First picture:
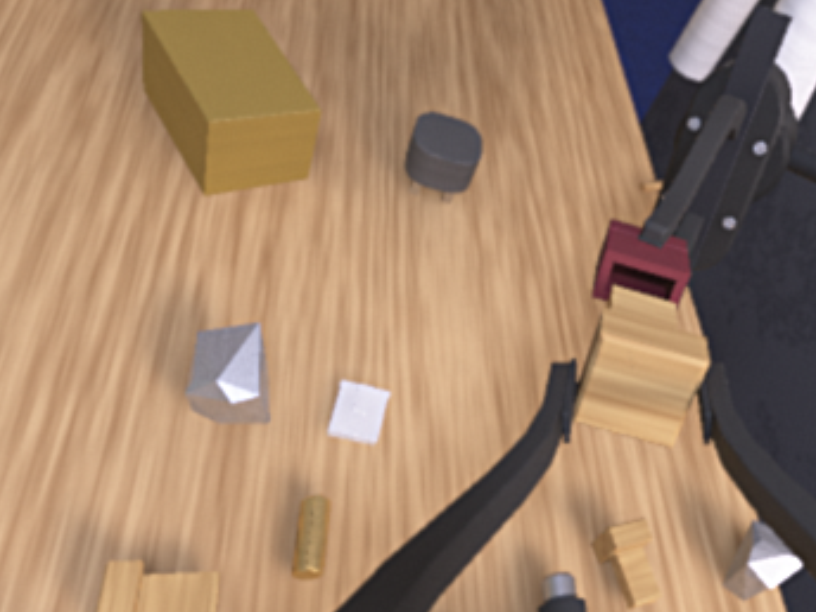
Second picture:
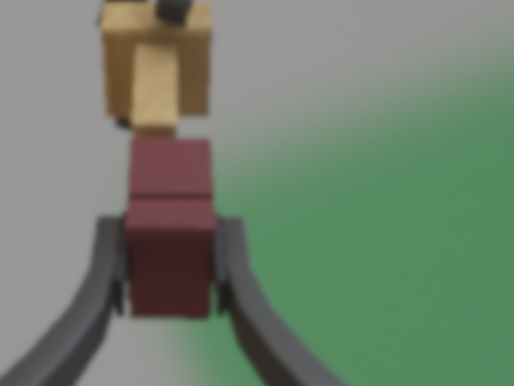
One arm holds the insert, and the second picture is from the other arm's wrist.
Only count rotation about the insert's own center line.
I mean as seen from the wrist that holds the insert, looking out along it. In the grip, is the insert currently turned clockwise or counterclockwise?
clockwise

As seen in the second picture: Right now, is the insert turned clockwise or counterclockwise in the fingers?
counterclockwise

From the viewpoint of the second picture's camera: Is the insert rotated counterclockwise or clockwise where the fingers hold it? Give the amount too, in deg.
counterclockwise, 18 deg

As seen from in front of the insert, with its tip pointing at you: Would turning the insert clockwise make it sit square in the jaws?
yes
